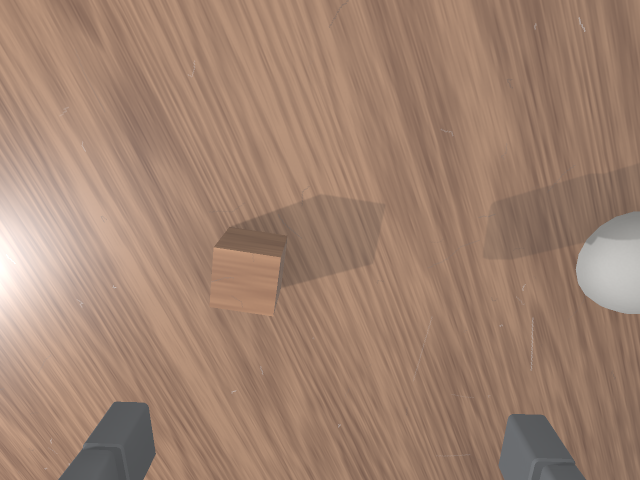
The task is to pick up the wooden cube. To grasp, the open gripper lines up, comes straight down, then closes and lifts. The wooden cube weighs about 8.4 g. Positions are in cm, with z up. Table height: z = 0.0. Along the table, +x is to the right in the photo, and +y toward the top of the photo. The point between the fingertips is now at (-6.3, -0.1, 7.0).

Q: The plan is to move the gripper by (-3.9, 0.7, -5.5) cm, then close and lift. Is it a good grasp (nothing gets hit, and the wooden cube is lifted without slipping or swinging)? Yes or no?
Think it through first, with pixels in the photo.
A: Open fingertips: (111, 310) and (354, 316)
Their height above the table: 1.5 cm
Way in: clear.
The fingers overlap it by 0.9 cm from their tips.
They meet a corner or a slope.
That's too steep for friction to hold.
Answer: No

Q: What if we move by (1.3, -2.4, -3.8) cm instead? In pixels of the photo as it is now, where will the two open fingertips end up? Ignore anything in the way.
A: (234, 406) and (490, 414)
